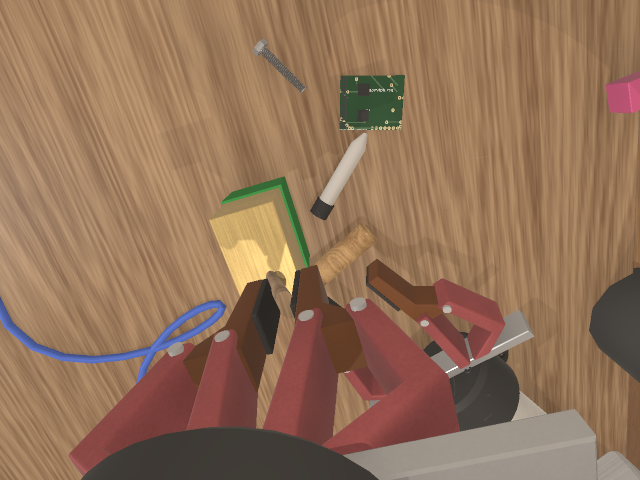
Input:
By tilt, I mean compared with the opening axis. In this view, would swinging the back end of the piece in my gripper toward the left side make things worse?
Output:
No
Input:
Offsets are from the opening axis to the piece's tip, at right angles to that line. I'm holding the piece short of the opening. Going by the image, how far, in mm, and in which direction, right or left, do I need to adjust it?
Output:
3 mm, right
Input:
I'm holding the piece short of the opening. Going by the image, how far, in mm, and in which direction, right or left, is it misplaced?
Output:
3 mm, left
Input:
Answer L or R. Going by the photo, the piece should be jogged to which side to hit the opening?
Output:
R
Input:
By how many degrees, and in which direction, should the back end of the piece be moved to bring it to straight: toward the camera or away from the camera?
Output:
18.4°, away from the camera
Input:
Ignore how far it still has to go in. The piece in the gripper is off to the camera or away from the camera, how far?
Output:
To the camera, 5 mm.
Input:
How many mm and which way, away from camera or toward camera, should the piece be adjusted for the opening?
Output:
5 mm away from the camera.
